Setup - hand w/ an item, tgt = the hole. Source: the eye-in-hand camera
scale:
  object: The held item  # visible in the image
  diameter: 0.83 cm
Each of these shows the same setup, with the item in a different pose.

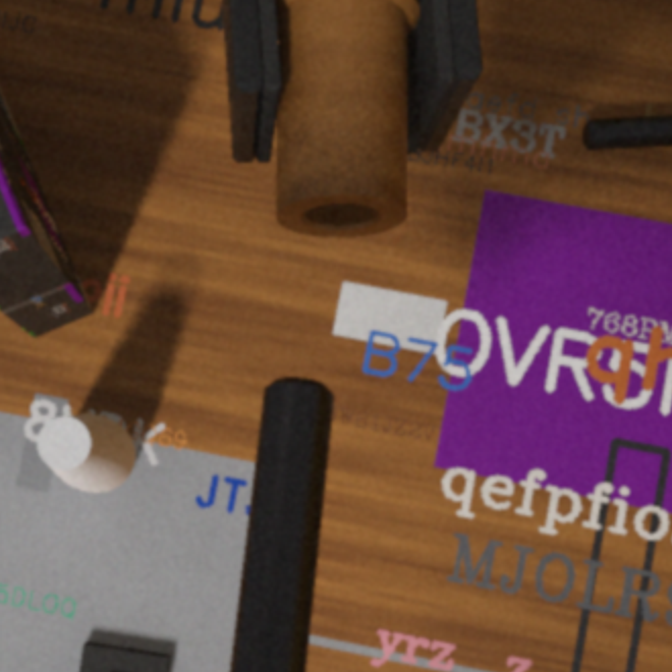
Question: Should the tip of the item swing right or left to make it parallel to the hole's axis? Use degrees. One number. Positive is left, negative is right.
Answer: 5

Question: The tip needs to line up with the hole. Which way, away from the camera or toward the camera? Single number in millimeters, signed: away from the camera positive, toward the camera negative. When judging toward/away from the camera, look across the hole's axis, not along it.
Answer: -1.4
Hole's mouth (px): [341, 217]
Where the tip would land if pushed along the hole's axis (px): [302, 221]

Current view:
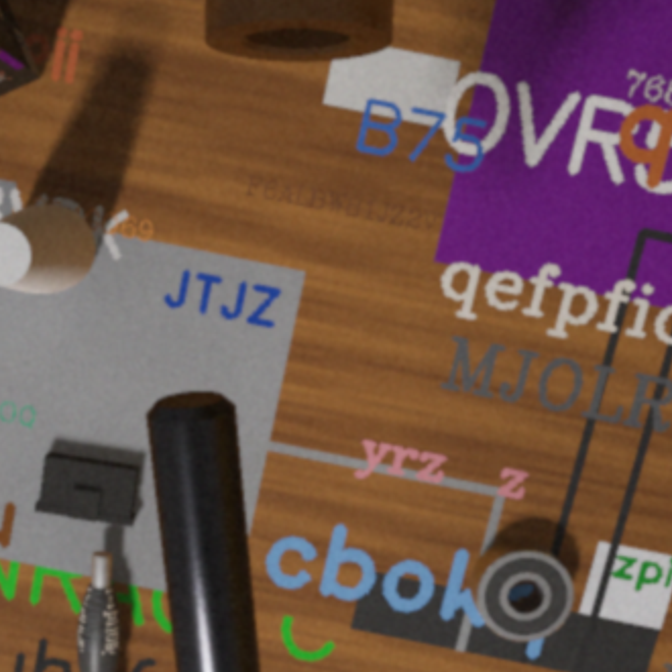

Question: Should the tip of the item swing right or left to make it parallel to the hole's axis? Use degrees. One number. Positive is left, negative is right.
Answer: -7

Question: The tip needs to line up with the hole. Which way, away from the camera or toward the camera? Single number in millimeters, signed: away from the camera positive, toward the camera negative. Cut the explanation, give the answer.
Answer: -5.0
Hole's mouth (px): [297, 42]
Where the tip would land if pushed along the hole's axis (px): [195, 54]

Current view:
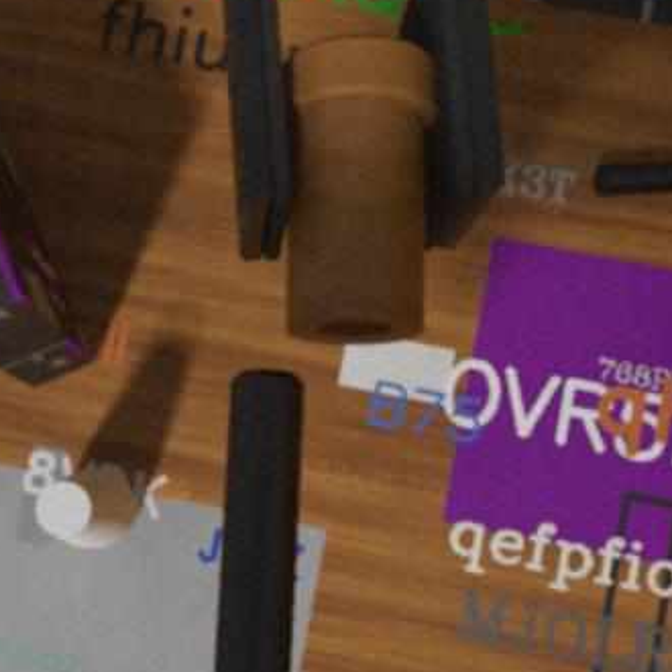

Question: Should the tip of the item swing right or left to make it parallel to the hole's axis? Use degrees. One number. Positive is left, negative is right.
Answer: 2
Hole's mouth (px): [354, 331]
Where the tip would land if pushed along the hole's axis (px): [269, 329]

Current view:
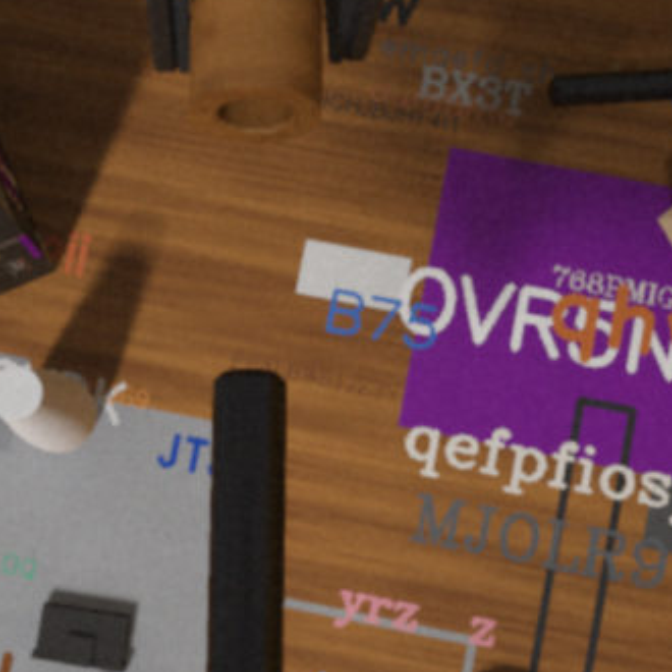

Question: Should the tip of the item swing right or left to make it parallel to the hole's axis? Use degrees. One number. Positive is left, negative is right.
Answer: 0

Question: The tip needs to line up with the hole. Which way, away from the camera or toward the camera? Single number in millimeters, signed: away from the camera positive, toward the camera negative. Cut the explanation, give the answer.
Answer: 0.0
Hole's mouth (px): [255, 116]
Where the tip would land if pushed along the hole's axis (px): [255, 116]

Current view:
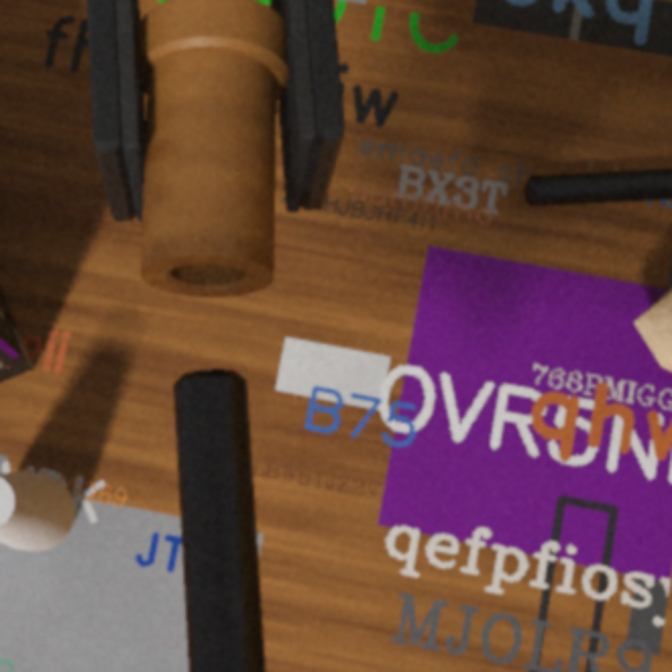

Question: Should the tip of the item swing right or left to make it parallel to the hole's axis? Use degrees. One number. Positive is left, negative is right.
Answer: -5

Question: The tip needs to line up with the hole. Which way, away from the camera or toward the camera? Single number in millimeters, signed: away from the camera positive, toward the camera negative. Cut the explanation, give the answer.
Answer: 1.4
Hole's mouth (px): [207, 277]
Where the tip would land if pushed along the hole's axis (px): [212, 273]

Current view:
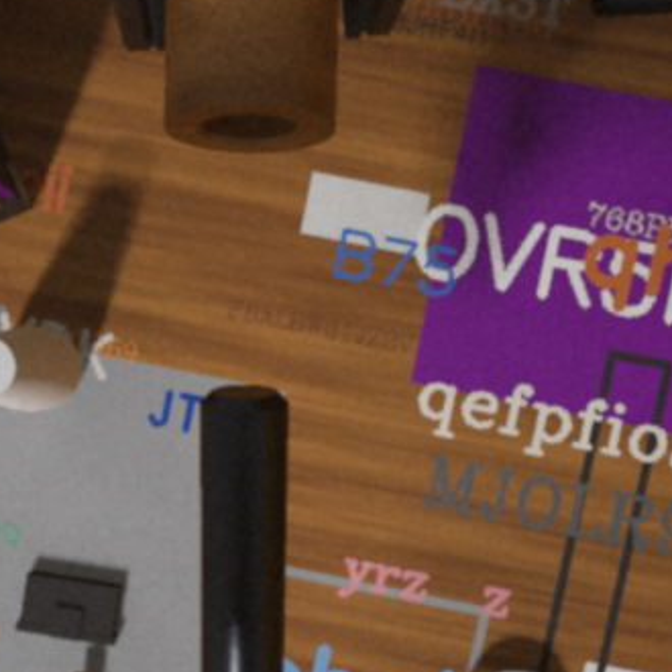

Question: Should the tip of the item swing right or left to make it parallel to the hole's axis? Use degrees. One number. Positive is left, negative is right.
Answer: -1

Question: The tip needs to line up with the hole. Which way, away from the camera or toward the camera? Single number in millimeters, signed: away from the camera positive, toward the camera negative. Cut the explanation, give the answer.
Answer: -3.8
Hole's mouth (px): [249, 130]
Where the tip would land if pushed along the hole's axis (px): [250, 142]

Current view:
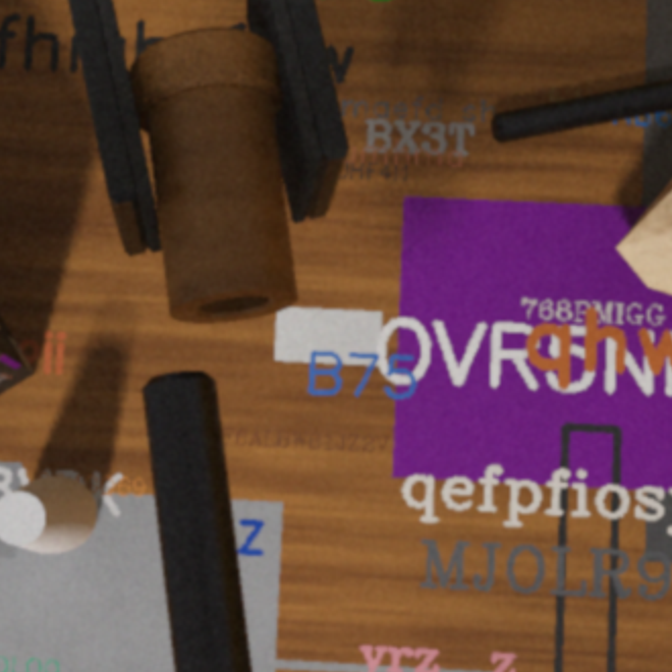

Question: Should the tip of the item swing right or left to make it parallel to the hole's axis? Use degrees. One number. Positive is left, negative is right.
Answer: 0

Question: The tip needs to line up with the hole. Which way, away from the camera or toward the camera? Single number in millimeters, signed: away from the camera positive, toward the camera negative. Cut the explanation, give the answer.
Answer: 7.1
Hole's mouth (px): [234, 307]
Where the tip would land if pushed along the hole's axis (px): [168, 300]
